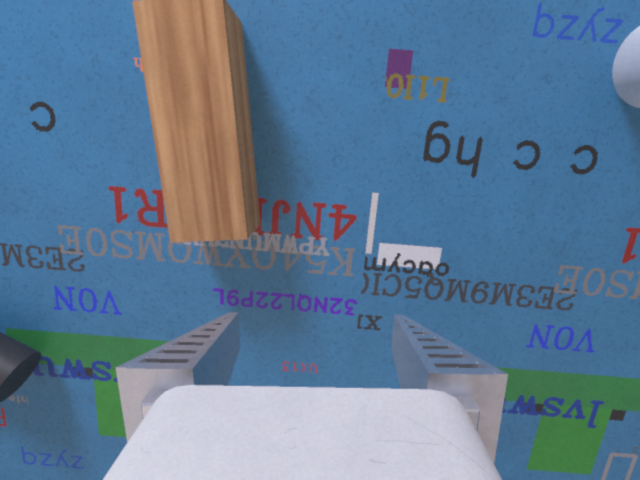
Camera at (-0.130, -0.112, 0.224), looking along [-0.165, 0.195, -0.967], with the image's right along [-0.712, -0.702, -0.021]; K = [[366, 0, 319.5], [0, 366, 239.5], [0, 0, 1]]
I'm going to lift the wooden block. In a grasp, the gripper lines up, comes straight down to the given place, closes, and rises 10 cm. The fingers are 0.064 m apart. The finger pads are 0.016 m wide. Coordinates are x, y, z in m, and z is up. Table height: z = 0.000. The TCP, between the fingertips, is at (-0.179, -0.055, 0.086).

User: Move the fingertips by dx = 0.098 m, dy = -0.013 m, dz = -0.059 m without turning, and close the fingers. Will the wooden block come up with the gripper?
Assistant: Yes.

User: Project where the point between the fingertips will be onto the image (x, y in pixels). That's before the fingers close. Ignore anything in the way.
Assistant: (202, 138)
